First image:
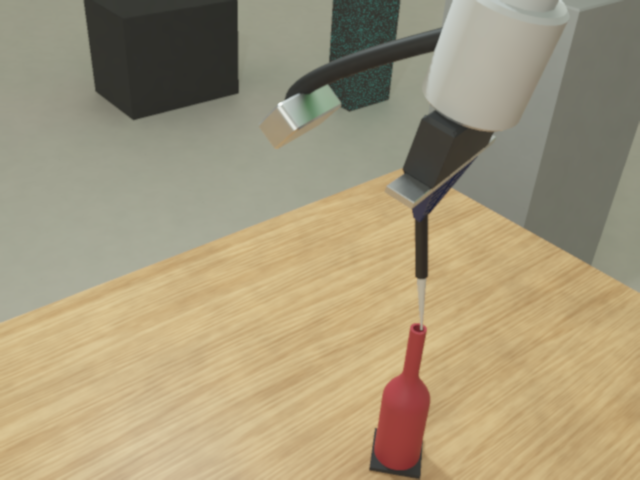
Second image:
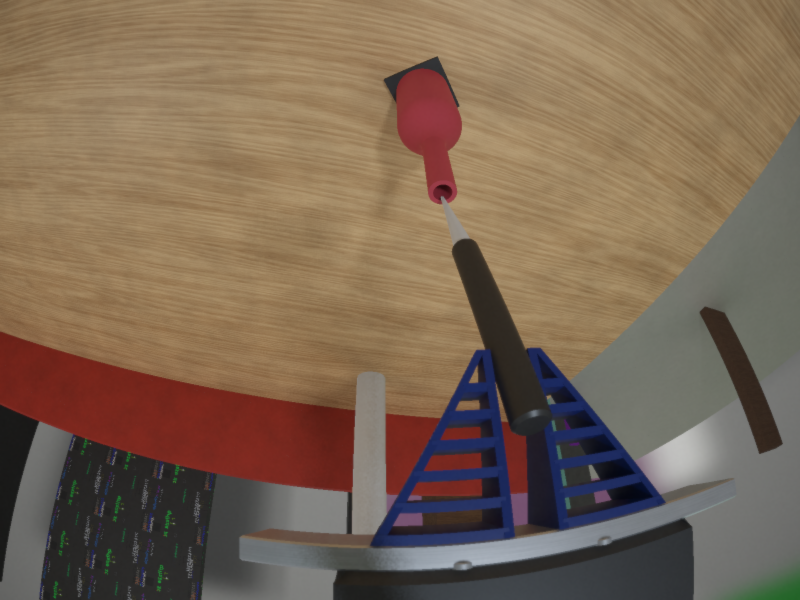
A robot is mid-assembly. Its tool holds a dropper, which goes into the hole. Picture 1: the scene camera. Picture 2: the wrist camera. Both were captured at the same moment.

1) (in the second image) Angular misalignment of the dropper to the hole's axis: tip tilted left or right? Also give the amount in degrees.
6 degrees left

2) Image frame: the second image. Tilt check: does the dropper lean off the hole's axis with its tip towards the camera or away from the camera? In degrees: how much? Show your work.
If it were straight, the dropper would be seen about 35° from end-on
It's seen about 25° from end-on
Its back end leans 35 - 25 = 10° towards the camera, so its tip points away from the camera
Answer: 10 degrees away

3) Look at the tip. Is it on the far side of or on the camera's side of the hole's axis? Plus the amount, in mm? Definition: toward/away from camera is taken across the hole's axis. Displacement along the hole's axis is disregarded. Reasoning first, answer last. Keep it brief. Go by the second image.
The second image: tip at (442, 197), hole at (442, 192)
The first image: tip at (421, 329), hole at (418, 328)
Let g be the gap along the axis, d the offset away from the second image's camera, and s the offset to the right in the second image
s ≈ -0.7 mm
In the second image it looks 2.5 mm out along the axis: 0.56 g + 0.83 d = 2.5
In the first image it looks -0.5 mm out along the axis: 0.76 g - 0.11 d + 0.64 s = -0.5
Solving: g = 0.3 mm, d = 2.8 mm
Answer: 2.8 mm to the far side
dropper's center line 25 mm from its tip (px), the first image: (421, 303)
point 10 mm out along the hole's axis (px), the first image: (420, 319)
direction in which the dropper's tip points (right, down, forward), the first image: [0.06, 0.91, 0.42]
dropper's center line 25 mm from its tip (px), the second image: (452, 220)
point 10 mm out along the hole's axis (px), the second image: (444, 204)
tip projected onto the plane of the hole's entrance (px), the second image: (442, 197)
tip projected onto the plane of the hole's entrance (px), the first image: (421, 329)

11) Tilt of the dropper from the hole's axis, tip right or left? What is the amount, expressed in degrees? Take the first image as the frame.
9 degrees right

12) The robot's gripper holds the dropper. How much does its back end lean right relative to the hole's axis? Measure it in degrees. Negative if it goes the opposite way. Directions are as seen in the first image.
-9
